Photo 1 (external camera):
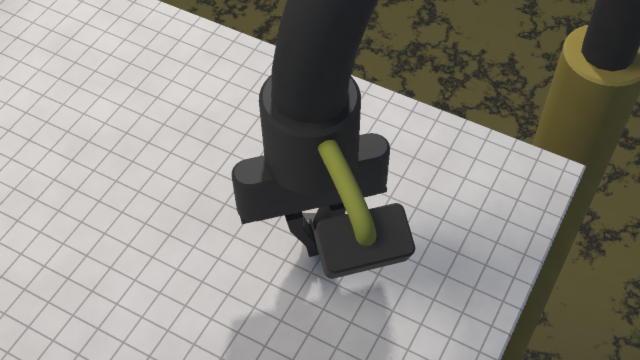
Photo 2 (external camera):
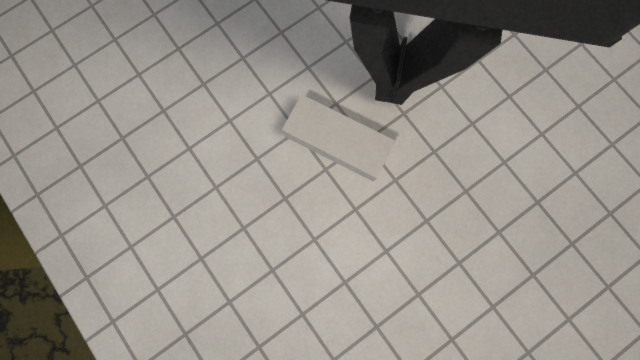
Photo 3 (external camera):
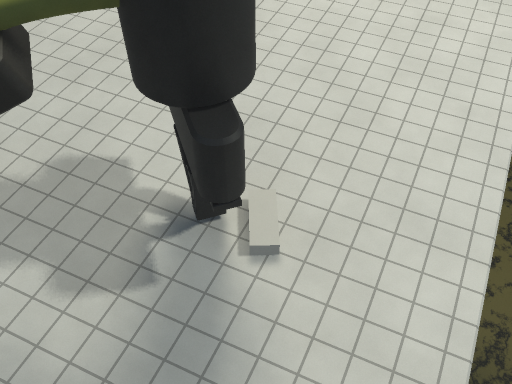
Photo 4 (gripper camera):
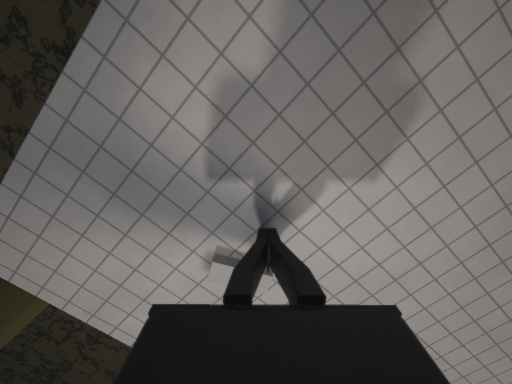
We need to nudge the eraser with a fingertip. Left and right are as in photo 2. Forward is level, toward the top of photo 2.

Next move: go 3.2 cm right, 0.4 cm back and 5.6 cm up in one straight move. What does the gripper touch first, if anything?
Nothing
